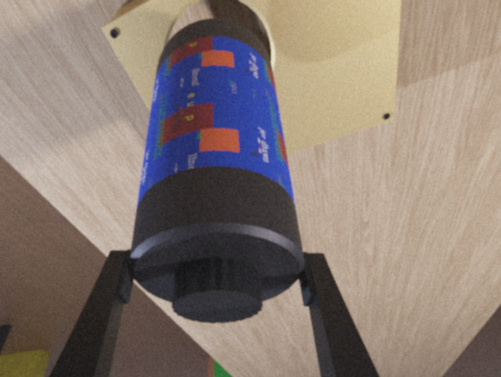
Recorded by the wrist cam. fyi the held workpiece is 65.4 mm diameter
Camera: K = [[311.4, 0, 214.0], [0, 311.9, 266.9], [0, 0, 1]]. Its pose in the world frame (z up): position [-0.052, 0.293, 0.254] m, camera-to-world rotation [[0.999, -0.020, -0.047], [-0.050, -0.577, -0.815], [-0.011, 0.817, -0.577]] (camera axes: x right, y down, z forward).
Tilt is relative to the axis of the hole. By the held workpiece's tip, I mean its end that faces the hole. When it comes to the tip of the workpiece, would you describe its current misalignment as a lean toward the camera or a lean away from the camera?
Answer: Toward
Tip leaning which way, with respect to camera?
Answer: Toward the camera.
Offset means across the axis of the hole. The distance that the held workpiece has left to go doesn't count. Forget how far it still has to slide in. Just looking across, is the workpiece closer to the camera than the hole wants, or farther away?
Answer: closer
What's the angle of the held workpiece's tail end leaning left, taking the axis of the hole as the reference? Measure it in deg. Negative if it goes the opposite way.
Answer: -1.1
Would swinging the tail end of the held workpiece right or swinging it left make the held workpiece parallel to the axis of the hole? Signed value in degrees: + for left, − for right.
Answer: 1.1
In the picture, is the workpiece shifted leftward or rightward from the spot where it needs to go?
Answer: It's shifted leftward.
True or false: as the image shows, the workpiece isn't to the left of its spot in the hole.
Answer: False
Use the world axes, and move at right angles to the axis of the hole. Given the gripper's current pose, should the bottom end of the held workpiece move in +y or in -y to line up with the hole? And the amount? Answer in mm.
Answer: -y, 3 mm
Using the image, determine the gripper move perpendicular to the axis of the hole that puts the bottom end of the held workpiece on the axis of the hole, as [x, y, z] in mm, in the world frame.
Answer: [2.4, -3.1, 0.0]
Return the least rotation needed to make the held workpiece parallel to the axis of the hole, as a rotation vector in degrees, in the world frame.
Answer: [-7, -1, 0]
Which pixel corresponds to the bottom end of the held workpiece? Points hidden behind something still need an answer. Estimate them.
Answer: [214, 84]
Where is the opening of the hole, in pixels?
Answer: [218, 64]
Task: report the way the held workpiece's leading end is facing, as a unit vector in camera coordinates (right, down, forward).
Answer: [-0.01, -0.88, 0.48]
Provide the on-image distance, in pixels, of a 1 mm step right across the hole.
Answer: 1.6
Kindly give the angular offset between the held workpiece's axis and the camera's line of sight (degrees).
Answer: 30.9 degrees
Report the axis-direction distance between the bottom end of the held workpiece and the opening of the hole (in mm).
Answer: 33 mm
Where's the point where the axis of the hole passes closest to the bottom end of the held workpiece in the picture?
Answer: [218, 89]
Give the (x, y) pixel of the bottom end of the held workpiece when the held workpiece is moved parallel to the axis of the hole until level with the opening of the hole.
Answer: [215, 59]
